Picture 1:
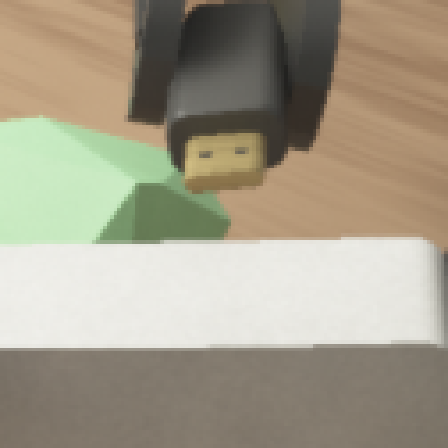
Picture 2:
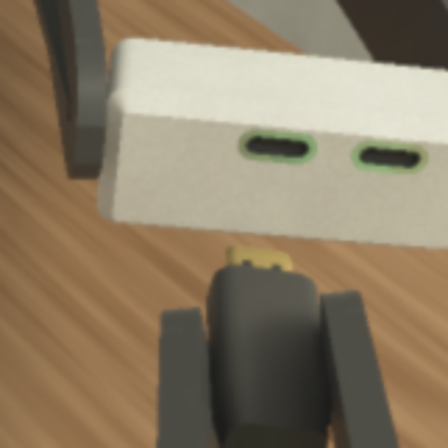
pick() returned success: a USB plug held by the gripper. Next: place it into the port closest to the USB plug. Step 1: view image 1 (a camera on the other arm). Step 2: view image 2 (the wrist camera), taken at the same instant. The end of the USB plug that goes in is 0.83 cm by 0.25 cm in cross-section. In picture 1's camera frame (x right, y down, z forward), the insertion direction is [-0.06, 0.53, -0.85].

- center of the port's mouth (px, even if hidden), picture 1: (178, 276)
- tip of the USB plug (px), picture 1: (224, 181)
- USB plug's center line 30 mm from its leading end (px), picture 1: (231, 34)
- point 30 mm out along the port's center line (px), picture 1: (194, 98)
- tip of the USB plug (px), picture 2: (257, 255)
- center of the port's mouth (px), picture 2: (277, 146)
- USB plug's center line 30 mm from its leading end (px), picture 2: (273, 435)
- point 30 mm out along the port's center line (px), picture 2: (295, 292)
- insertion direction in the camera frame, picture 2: [-0.06, -0.56, 0.83]
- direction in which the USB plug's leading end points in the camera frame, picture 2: [-0.06, -0.56, 0.83]
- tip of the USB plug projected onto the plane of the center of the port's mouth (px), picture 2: (249, 165)
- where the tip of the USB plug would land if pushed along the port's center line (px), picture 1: (217, 305)

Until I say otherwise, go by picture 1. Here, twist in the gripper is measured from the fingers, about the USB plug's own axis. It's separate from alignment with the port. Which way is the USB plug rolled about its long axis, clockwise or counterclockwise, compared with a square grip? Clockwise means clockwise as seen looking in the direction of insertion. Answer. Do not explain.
clockwise

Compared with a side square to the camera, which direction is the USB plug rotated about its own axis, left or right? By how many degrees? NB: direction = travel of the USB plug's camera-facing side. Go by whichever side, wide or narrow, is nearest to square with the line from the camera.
left, 10°

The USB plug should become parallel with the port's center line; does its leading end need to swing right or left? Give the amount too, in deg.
0°

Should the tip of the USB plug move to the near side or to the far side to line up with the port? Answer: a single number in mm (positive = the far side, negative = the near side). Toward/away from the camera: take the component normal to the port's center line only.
-3.0

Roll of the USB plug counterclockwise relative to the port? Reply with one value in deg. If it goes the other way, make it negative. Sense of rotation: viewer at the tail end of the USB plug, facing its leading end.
-5

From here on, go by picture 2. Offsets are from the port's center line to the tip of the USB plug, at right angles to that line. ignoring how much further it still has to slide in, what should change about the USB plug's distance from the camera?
make it closer

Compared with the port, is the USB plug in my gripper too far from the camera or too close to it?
It's too far from the camera.
